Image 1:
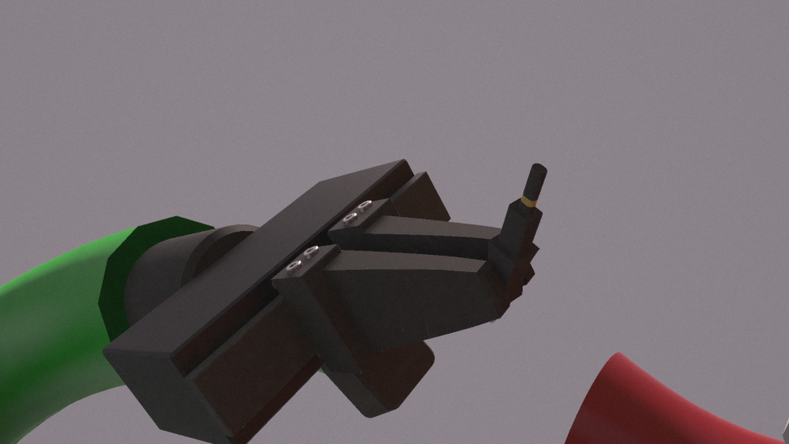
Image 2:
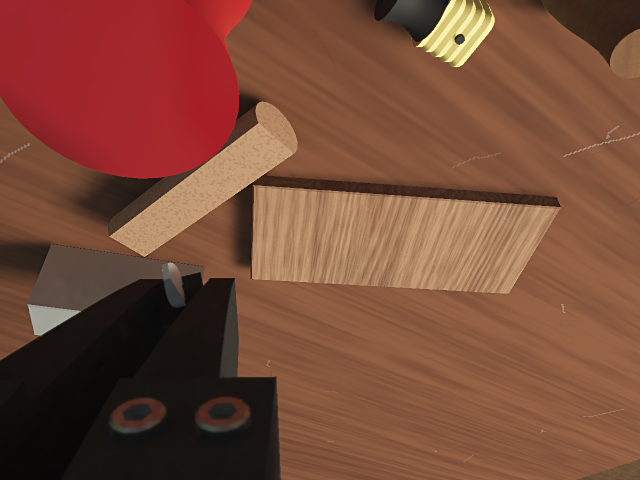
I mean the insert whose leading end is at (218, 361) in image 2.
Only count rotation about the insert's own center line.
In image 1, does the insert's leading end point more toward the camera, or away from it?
Toward
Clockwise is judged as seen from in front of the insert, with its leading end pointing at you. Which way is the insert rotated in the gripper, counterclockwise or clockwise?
Clockwise
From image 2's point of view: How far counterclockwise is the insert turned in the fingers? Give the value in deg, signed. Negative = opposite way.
15
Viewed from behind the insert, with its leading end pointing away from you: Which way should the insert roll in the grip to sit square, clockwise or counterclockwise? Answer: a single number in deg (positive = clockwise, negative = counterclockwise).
15
